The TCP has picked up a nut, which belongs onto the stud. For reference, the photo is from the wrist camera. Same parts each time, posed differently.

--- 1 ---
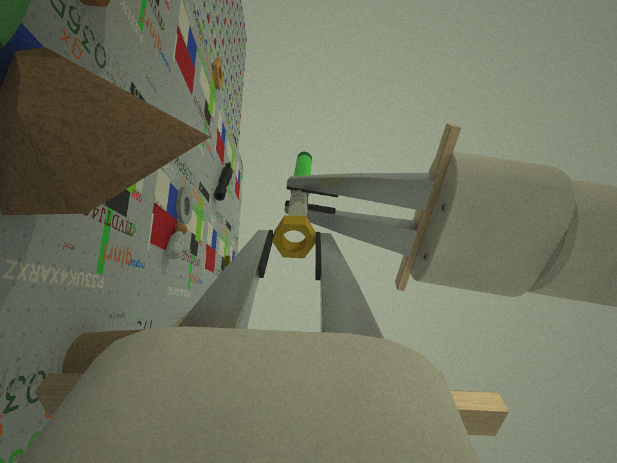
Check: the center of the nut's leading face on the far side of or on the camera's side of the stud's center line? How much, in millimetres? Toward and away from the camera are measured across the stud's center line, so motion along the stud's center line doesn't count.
0.0 mm
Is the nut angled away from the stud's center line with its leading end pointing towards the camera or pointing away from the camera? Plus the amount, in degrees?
0°
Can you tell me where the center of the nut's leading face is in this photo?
[295, 232]
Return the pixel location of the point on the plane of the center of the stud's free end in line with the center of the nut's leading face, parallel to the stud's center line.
[297, 212]

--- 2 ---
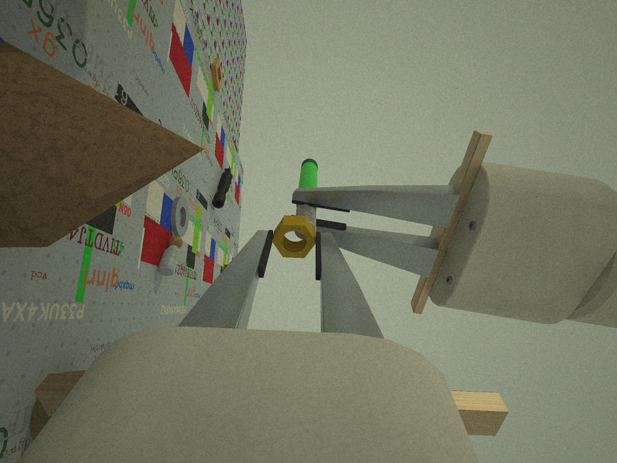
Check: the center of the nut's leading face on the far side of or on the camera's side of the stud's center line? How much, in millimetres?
far side, 0.9 mm
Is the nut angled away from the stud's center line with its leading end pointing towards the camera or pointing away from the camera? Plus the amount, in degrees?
towards, 3°
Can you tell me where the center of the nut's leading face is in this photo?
[295, 231]
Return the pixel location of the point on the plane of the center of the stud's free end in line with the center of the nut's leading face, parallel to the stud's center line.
[295, 230]
